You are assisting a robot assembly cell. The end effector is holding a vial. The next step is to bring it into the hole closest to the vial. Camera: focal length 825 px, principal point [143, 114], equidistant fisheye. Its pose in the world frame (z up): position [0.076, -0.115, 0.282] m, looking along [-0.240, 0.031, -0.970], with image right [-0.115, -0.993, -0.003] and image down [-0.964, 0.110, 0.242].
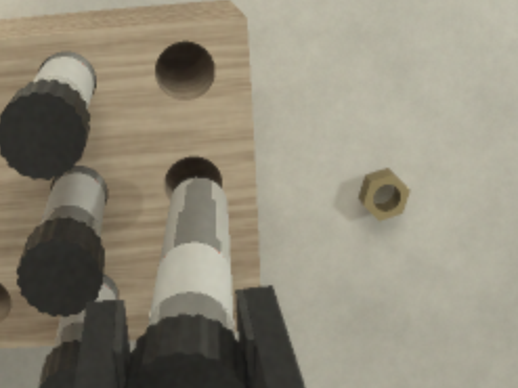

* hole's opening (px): [193, 184]
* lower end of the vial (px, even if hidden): [198, 204]
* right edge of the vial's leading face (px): [224, 200]
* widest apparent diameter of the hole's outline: 58 px
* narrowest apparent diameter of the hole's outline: 55 px
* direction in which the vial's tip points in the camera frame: [0.08, -0.19, 0.98]
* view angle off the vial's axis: 17°
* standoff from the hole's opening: 15.6 mm
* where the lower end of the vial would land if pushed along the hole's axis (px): [195, 186]
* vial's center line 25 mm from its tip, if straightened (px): [204, 238]
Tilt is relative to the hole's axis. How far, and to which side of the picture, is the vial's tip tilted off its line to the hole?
4° to the right
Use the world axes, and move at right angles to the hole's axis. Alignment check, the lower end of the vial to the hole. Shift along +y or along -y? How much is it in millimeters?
0.6 mm +y
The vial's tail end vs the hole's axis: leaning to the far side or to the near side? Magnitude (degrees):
4° to the near side
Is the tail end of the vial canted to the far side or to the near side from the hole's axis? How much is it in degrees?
4° to the near side
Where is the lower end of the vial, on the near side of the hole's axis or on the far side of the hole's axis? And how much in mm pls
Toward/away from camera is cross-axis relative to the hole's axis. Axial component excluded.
0.8 mm to the far side
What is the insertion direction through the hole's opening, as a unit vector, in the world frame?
[0.00, 0.00, -1.00]
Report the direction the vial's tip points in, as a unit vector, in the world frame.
[-0.06, -0.07, -1.00]
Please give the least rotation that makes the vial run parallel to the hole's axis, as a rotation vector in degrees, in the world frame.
[4, -3, 0]
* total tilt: 5°
